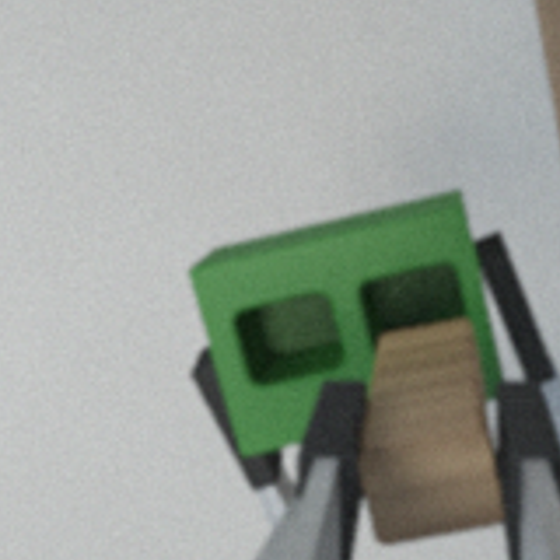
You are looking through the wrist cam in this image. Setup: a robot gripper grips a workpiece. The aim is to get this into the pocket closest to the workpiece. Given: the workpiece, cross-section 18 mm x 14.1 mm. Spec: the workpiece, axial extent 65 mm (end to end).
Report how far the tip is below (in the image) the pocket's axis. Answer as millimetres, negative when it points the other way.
5.9
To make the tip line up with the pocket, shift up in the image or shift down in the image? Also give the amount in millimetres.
Up, 5.9 mm
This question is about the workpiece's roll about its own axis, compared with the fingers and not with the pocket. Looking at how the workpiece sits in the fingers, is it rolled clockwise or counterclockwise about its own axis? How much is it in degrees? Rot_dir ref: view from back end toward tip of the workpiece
Counterclockwise, 12 degrees
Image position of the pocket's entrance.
(415, 311)
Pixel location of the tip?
(431, 361)
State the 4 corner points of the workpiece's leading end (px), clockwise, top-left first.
(378, 335), (470, 316), (484, 386), (393, 404)
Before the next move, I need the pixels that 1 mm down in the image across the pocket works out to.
4.7
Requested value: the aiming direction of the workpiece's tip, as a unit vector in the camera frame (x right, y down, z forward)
[0.02, -0.25, 0.97]
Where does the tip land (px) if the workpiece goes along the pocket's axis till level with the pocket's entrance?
(431, 339)
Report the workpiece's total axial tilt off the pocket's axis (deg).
0 degrees
